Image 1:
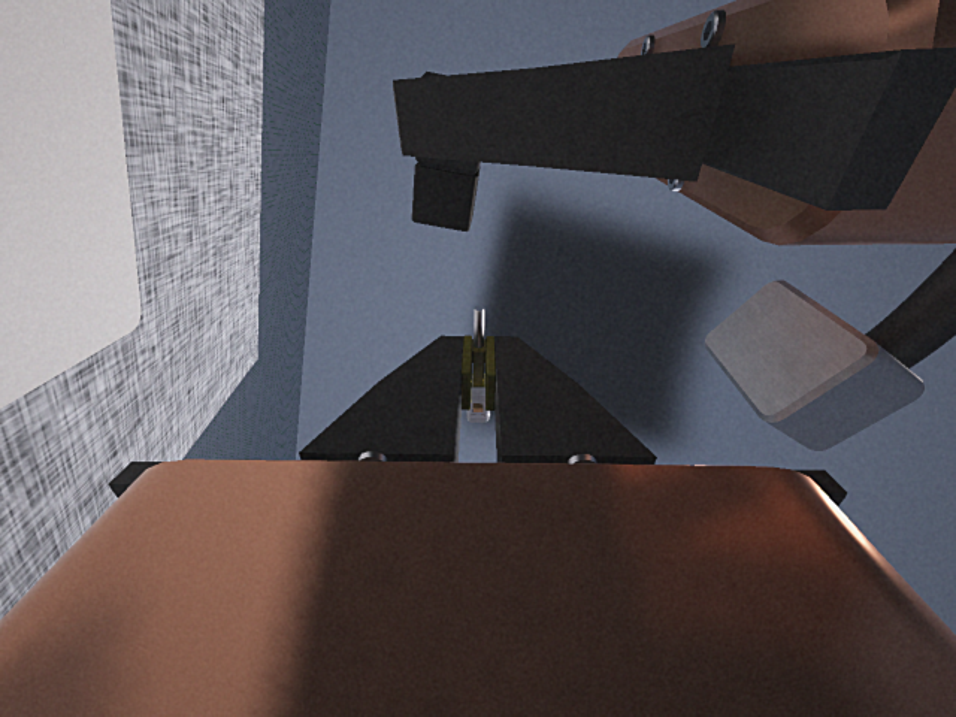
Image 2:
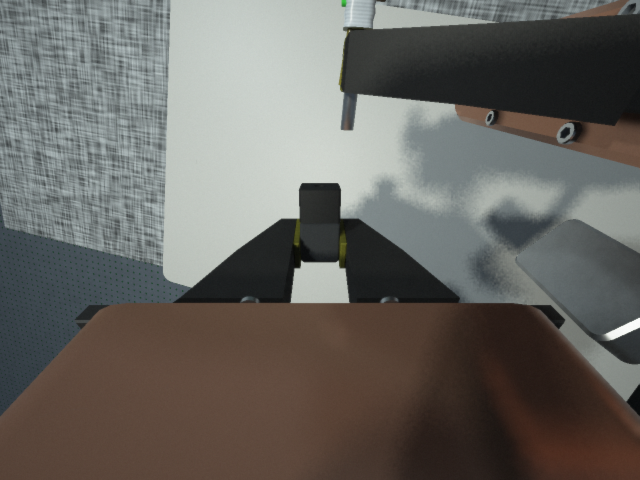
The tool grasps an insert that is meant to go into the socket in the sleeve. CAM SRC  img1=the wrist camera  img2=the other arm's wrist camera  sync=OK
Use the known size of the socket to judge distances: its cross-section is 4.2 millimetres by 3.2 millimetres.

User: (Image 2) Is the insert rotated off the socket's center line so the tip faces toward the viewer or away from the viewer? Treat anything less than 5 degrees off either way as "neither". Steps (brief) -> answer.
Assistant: If it were straight, the insert would be seen about 91° from end-on
It's seen about 83° from end-on
Its tail end leans 91 - 83 = 8° toward the viewer, so its tip points away from the viewer
Final answer: away
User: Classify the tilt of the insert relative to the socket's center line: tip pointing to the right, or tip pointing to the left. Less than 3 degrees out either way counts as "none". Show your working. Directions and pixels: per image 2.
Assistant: Tip at [346, 129]
20 mm back along its center line: [355, 48]
If it were straight, that would be at [349, 50]
The difference has a component of 5.2 px to the right
At about 3.74 px/mm, that's 5.2 / 3.74 = 1.4 mm
Its tail end leans asin(1.4 / 20) = 4° that way, so its tip points to the left
Final answer: left
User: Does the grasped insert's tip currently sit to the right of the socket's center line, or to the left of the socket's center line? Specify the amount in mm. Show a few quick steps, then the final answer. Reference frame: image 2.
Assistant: Tip at [346, 129], socket at [319, 185]
Gap along the axis ≈ 19.2 mm
Pushed straight in, it lands at [344, 192]
Its miss has a component of 24.6 px to the right
Scale that way ≈ 2.82 px/mm
Offset = 24.6 / 2.82 = 8.7 mm
Final answer: 8.7 mm right
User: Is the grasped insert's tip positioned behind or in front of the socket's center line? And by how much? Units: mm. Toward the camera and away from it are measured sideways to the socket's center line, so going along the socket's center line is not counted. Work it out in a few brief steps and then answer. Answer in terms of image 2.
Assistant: Image 2: tip at [346, 129], socket at [319, 185]
Image 1: tip at [479, 307], socket at [443, 218]
Let g be the gap along the axis, d the offset away from image 2's camera, and s the offset to the right in image 2
s ≈ 8.7 mm
In image 2 it looks 16.6 mm out along the axis: 0.98 g + 0.18 d - 0.01 s = 16.6
In image 1 it looks 11.9 mm across the axis (right is positive): -1.0 d - 0.05 s = 11.9
Solving: g = 19.3 mm, d = -12.3 mm
Final answer: 12.3 mm in front
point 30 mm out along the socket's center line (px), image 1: [433, 319]
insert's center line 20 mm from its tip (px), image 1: [478, 369]
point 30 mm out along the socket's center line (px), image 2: [319, 95]
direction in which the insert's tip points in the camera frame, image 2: [-0.06, 0.85, 0.52]
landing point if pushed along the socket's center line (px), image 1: [492, 238]
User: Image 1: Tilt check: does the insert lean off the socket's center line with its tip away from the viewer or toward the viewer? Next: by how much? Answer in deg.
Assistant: 4 degrees away
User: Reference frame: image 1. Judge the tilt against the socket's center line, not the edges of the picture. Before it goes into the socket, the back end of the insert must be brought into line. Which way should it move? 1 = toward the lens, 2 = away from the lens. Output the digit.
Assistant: 2
